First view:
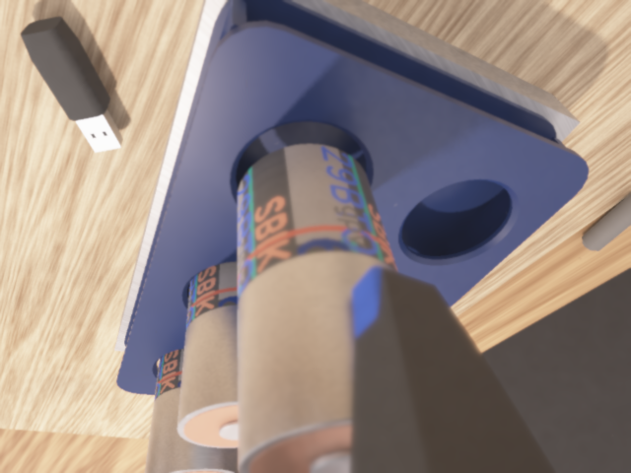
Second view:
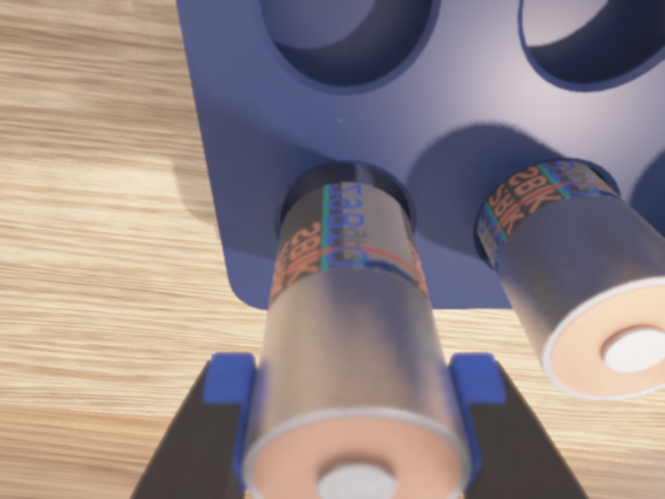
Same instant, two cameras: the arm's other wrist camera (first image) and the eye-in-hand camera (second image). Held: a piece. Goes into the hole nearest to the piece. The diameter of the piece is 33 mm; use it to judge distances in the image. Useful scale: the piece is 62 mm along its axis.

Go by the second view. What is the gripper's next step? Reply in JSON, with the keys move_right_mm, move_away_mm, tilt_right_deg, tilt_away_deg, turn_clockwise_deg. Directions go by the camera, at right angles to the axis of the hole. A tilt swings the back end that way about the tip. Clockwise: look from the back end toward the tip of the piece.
{"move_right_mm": 0.0, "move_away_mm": -0.4, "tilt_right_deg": 0, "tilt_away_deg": 0, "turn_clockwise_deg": 0}
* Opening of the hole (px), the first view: x=302, y=182
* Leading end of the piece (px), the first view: x=304, y=198
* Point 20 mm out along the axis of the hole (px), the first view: x=312, y=238
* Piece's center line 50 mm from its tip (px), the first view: x=335, y=391
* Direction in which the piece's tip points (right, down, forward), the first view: [-0.12, -0.72, 0.68]
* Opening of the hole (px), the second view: x=345, y=225
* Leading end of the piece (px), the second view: x=345, y=240
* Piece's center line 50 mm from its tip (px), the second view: x=353, y=412
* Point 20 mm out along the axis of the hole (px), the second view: x=347, y=273
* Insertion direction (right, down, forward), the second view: [0.00, -0.58, 0.81]
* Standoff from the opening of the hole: 6 mm
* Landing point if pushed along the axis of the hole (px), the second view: x=345, y=227
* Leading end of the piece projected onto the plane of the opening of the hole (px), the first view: x=301, y=182
